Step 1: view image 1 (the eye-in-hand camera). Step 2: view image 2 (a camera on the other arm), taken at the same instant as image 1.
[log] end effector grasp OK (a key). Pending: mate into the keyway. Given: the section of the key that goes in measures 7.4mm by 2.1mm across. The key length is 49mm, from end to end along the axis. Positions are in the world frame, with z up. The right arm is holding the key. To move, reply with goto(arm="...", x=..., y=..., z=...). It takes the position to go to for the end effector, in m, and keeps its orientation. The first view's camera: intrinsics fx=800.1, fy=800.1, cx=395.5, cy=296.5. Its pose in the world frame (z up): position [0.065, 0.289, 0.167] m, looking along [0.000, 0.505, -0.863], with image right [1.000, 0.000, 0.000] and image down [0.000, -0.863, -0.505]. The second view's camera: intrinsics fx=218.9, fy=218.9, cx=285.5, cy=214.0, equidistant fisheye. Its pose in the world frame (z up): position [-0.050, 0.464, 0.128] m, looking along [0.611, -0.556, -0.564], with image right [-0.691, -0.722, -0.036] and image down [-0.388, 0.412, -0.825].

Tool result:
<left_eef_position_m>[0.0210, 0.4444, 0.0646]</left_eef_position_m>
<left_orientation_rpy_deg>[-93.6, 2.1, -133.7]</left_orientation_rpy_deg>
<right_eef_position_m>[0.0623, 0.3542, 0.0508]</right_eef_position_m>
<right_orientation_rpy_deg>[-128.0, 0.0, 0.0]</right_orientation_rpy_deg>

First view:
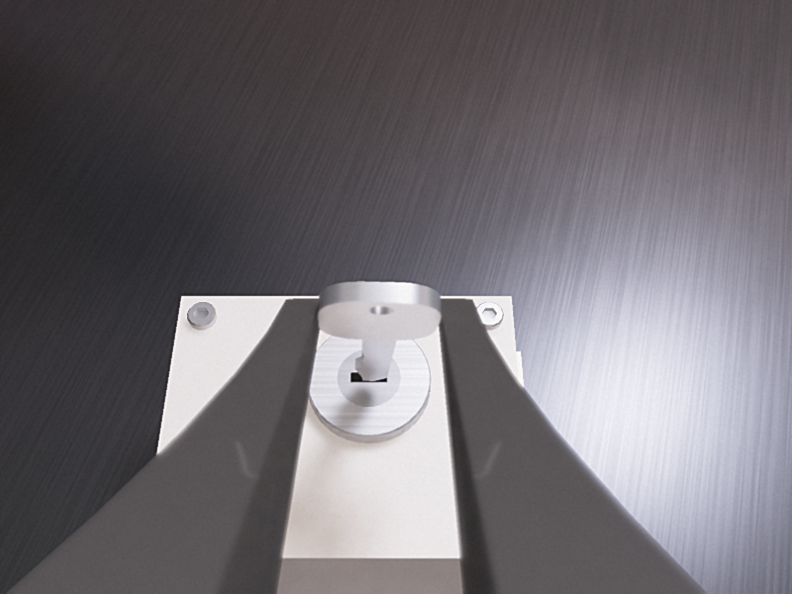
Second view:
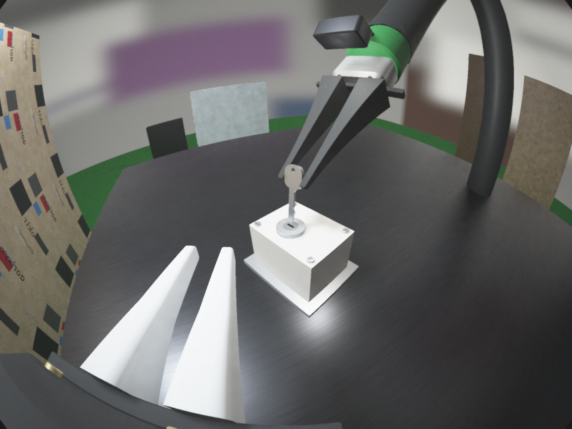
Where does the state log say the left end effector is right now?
[0.0210, 0.4444, 0.0646]
